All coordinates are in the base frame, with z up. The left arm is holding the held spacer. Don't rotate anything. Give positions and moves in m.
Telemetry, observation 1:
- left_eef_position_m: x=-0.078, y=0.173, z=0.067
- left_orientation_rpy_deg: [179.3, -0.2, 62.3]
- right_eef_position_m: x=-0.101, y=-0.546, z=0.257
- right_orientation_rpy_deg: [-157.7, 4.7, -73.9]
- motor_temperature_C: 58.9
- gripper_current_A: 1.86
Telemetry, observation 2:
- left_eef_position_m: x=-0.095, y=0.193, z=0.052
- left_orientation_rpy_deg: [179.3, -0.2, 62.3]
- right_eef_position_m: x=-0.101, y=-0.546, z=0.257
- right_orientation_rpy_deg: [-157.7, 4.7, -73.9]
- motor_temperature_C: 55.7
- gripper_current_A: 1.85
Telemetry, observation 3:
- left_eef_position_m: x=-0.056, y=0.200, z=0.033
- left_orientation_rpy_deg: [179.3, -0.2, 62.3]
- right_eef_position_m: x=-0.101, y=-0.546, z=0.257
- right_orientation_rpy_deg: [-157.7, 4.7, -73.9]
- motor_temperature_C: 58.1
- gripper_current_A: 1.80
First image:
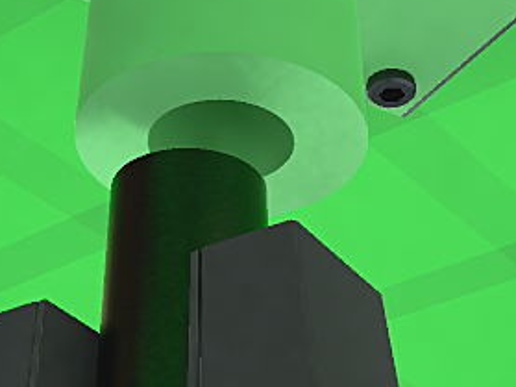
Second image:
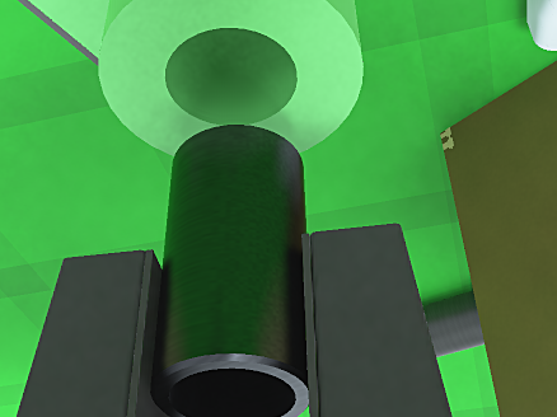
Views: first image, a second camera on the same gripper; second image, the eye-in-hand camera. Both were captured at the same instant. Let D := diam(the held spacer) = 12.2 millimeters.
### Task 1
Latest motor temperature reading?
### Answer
58.1 C
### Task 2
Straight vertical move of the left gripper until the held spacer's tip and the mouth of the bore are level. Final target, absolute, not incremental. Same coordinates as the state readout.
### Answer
x=-0.056, y=0.200, z=0.026
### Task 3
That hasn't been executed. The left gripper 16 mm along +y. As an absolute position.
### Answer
x=-0.056, y=0.216, z=0.033
